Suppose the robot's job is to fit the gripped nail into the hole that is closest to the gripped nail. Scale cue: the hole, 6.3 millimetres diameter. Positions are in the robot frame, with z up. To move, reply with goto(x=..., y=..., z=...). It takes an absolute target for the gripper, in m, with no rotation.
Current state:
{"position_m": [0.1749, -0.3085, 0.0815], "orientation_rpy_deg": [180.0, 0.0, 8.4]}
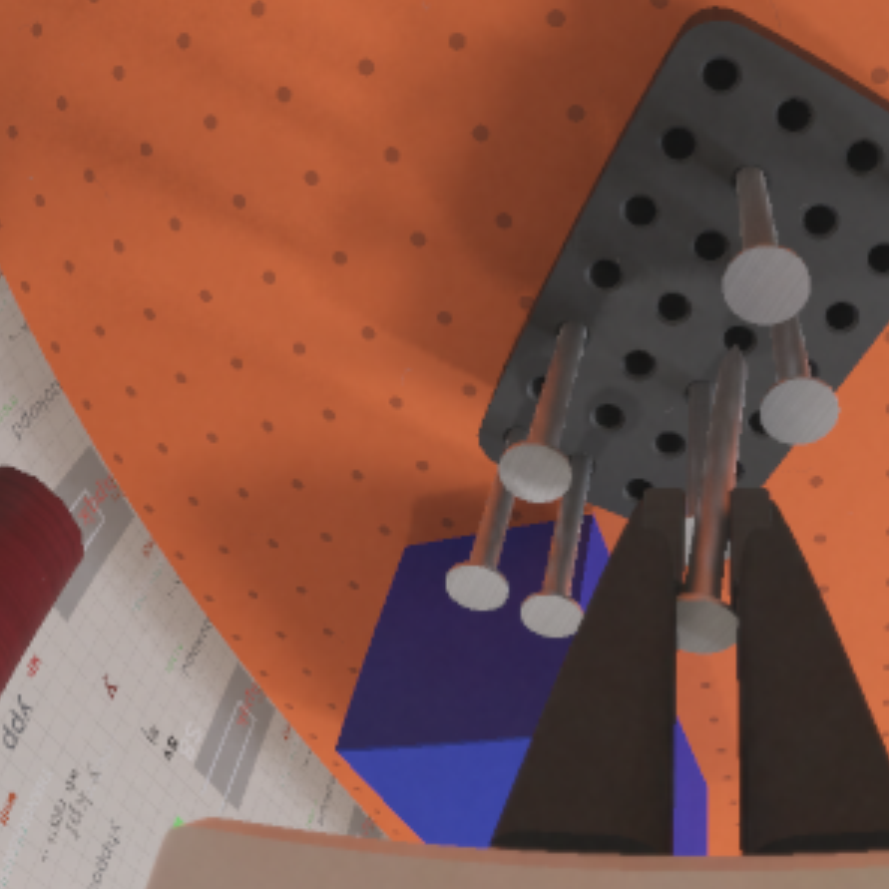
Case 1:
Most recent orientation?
[180.0, 0.0, 8.4]
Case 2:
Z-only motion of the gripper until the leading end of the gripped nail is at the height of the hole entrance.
goto(x=0.1749, y=-0.3085, z=0.0768)
